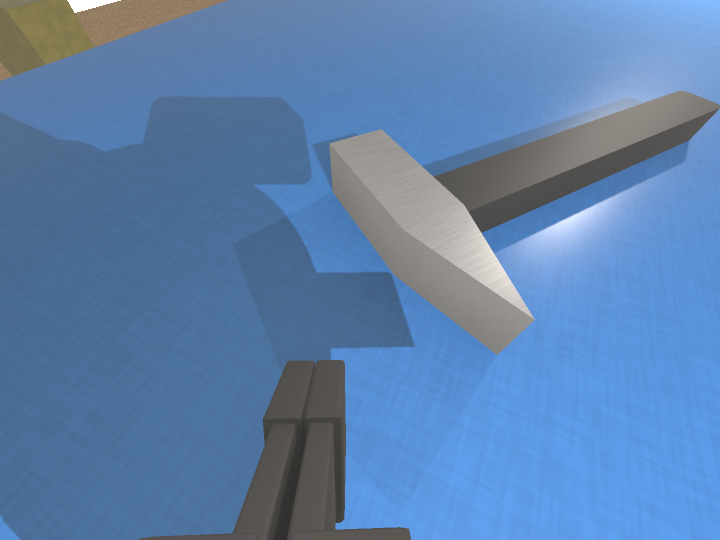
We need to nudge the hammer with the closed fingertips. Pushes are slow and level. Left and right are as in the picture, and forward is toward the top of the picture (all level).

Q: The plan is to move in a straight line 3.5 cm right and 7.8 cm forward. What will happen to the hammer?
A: It slides along with almost no turn.

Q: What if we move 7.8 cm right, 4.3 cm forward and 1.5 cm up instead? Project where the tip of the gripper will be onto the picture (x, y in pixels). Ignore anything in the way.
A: [558, 255]
